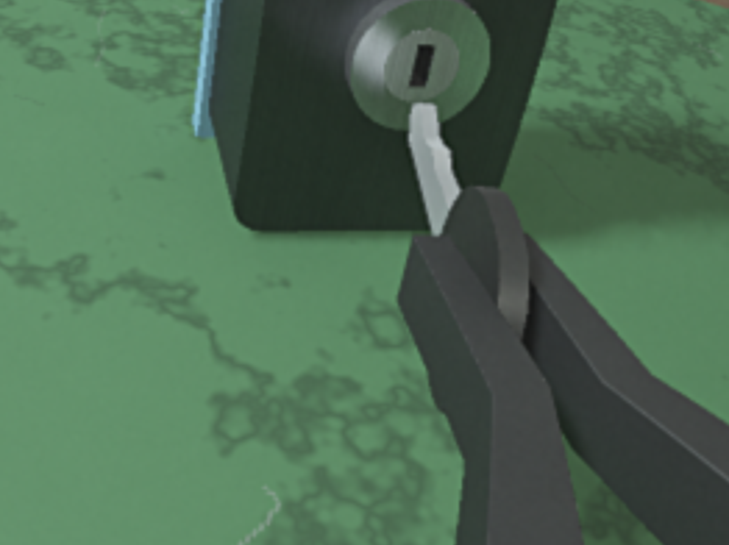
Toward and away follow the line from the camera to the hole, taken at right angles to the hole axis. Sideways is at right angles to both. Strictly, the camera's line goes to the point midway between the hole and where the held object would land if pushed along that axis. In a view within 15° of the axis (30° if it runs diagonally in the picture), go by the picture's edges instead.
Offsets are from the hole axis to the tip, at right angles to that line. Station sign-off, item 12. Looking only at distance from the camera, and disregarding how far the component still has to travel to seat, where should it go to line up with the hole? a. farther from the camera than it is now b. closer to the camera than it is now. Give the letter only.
b
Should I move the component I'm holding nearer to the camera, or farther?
I should move it nearer.
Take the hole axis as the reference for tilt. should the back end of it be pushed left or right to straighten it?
right
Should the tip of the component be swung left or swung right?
It should be swung left.
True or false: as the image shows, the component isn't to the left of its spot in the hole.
False
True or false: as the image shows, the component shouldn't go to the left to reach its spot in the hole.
True
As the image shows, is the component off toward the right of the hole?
No
